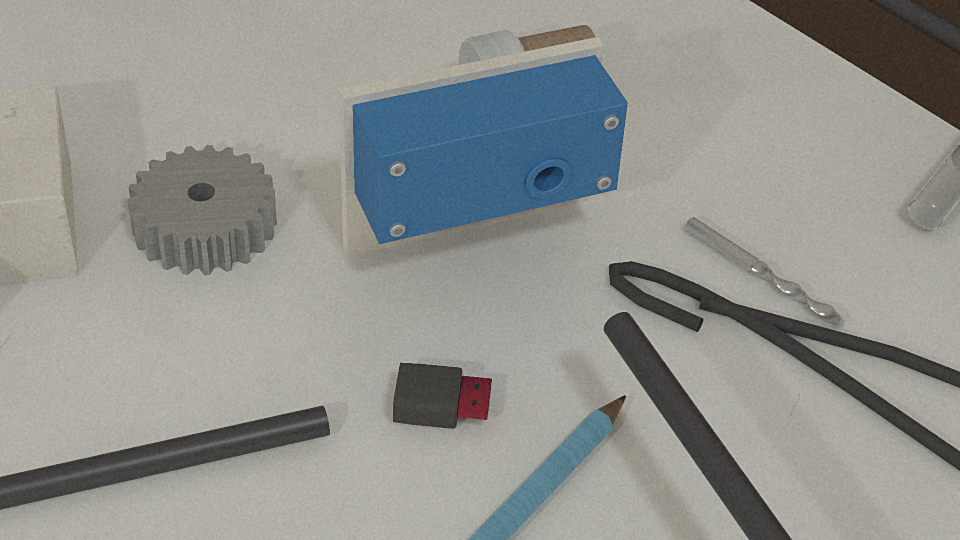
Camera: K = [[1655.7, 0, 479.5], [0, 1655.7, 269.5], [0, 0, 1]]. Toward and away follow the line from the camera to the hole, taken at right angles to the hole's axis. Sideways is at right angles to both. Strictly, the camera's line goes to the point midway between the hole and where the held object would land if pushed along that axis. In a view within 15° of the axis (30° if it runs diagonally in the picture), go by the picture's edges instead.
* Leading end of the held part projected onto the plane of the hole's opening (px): (538, 190)
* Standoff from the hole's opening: 59.7 mm
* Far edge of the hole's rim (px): (554, 188)

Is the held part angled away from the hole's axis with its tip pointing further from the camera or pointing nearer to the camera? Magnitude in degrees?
Nearer, 2°

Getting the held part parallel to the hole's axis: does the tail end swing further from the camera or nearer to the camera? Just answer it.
Nearer
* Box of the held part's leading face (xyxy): [603, 311, 631, 335]

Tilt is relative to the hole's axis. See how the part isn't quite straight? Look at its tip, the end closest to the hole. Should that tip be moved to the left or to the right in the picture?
Right

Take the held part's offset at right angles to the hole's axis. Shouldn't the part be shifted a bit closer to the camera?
Yes

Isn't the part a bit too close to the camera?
No
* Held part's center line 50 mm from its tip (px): (706, 449)
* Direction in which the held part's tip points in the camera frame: [-0.42, -0.65, 0.64]
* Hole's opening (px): (549, 179)
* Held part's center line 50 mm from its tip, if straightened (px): (694, 453)
